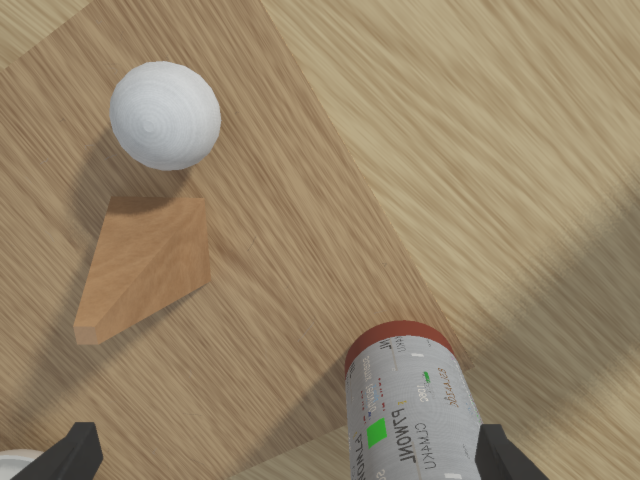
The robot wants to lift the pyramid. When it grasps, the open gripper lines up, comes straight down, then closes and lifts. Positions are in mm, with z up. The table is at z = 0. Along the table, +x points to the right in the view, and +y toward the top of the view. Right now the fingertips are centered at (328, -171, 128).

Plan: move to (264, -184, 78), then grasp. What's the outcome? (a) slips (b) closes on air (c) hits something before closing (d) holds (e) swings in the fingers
b
